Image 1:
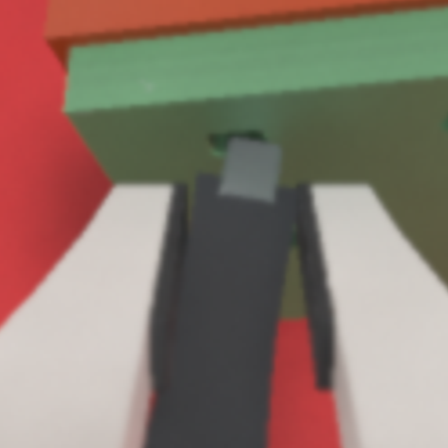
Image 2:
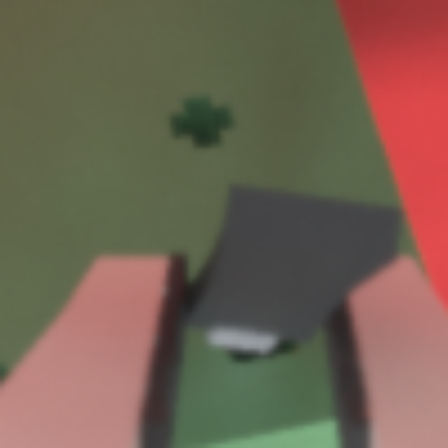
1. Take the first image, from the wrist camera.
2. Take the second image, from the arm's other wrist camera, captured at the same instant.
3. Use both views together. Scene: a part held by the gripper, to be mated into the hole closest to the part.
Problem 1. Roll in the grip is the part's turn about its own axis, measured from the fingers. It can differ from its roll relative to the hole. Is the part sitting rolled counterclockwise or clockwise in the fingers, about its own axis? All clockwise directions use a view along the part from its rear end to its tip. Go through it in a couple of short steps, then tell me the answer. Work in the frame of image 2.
Across its tip, its midline runs from (208, 321) to (273, 329)
Square in the fingers, that would run from (207, 324) to (274, 326)
So it's rolled about 7° clockwise
Final answer: clockwise

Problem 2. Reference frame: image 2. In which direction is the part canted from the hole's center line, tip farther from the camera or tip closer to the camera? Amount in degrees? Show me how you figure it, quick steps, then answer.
Tip at (241, 325)
30 mm back along its center line: (281, 268)
If it were straight, that would be at (252, 147)
The difference has a component of 106.0 px closer to the camera
At about 10.71 px/mm, that's 106.0 / 10.71 = 9.9 mm
Its rear end leans asin(9.9 / 30) = 19° that way, so its tip points farther from the camera
Final answer: farther, 19 degrees

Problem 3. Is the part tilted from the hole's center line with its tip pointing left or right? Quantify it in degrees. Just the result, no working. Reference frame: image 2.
left, 6 degrees

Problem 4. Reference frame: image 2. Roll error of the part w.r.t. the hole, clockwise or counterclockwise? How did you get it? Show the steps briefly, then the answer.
Across its tip, its midline runs from (208, 321) to (273, 329)
Matched to the hole, that would run from (208, 331) to (273, 319)
So it's rolled about 19° clockwise
Final answer: clockwise
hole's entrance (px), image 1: (237, 143)
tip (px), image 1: (253, 154)
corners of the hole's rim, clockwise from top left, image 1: (205, 136), (260, 131), (269, 151), (215, 155)
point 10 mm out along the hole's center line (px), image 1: (234, 220)
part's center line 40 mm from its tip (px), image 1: (208, 430)
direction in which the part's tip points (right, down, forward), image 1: [0.11, -0.68, 0.73]
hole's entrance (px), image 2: (260, 334)
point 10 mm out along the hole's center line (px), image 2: (265, 282)
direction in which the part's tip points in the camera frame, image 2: [-0.11, 0.18, 0.98]
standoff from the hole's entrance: 1.2 mm
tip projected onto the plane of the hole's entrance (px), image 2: (240, 331)
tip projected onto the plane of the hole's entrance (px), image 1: (254, 145)

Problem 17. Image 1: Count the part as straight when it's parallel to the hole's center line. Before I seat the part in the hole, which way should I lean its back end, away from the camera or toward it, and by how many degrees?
Away from the camera, by 20 degrees.
